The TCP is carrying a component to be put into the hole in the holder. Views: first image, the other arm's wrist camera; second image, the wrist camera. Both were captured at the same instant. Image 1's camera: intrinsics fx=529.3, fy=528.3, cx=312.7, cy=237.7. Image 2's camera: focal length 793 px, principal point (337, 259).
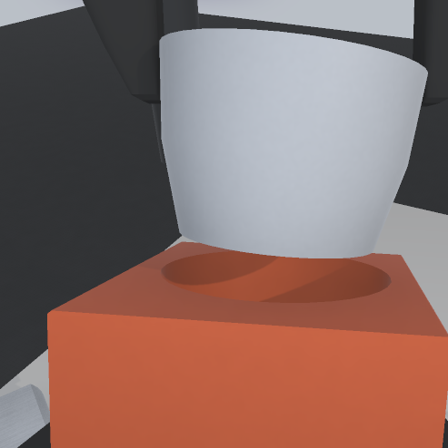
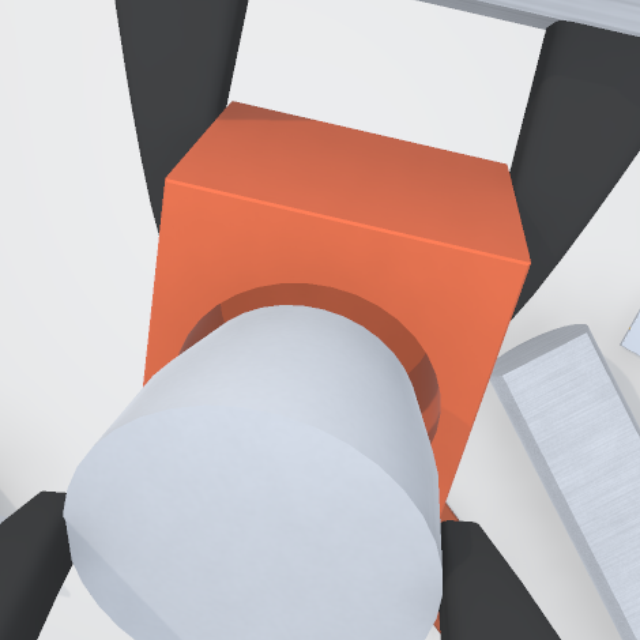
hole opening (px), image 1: (277, 271)
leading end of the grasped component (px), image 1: (278, 238)
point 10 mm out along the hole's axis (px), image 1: (280, 206)
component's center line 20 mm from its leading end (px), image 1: (292, 96)
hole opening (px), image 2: (305, 401)
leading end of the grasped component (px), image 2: (301, 405)
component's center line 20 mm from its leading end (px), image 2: (259, 529)
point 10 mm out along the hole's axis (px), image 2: (293, 452)
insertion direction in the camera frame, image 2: [0.11, -0.44, 0.89]
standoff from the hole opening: 5.7 mm
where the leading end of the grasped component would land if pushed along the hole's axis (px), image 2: (308, 378)
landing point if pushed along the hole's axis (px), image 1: (276, 276)
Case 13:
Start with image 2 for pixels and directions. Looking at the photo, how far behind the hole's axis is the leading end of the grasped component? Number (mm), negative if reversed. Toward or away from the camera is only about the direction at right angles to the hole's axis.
-3.6
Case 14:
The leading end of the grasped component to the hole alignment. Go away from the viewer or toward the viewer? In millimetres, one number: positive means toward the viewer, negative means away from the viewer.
-3.6
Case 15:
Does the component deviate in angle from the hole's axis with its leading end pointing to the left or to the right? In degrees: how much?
right, 3 degrees
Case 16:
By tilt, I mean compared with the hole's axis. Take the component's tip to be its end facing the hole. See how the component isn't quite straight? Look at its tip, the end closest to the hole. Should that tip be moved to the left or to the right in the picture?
Left
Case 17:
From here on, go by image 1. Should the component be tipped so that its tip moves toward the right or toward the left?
Its tip should move toward the right.
